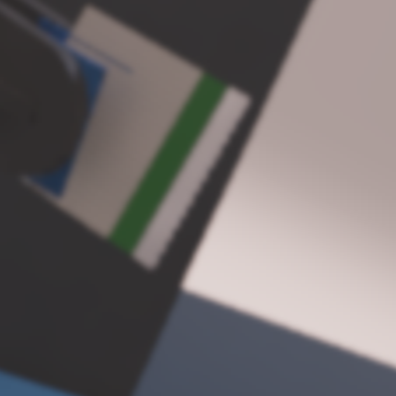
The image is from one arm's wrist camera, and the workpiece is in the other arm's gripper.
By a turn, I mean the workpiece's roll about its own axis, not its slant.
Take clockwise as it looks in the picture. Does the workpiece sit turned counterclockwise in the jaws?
no
